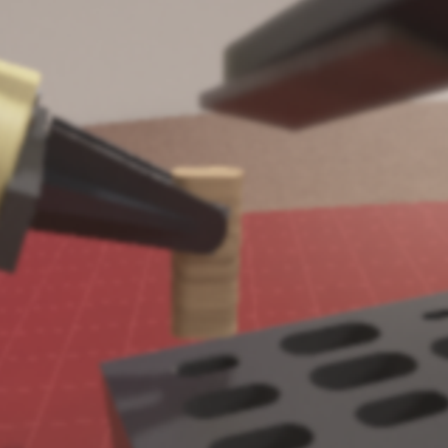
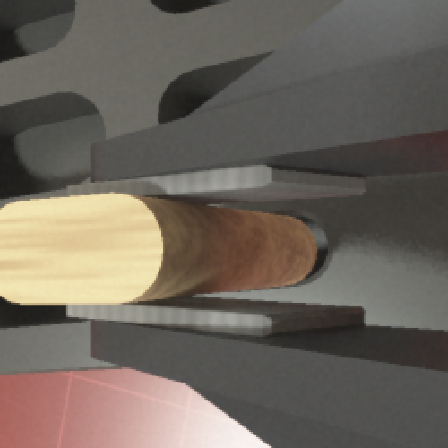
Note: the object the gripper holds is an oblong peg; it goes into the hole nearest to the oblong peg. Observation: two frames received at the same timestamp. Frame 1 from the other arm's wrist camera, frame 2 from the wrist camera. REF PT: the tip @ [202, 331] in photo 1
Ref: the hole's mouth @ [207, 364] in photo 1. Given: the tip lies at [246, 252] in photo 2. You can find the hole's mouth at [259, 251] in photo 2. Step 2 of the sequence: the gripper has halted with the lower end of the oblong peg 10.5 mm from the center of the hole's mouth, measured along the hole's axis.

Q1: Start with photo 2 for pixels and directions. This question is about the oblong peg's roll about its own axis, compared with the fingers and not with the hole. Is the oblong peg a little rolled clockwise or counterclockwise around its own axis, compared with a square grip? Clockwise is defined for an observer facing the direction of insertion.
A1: Counterclockwise
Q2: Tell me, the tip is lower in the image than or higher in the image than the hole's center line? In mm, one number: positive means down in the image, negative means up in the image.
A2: 0.0
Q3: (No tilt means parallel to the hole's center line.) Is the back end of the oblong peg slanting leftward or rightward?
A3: It slants leftward.
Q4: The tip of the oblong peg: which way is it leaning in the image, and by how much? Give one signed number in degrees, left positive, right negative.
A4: -7°
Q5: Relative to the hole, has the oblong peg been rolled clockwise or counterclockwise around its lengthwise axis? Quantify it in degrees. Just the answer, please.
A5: Clockwise, 5°
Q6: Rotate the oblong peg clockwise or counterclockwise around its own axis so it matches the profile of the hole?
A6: Counterclockwise
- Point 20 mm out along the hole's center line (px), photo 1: [201, 300]
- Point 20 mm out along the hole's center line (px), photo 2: [225, 252]
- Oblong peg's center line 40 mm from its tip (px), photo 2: [97, 250]
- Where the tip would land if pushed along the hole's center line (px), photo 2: [263, 251]
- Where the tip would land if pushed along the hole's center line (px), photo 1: [206, 364]
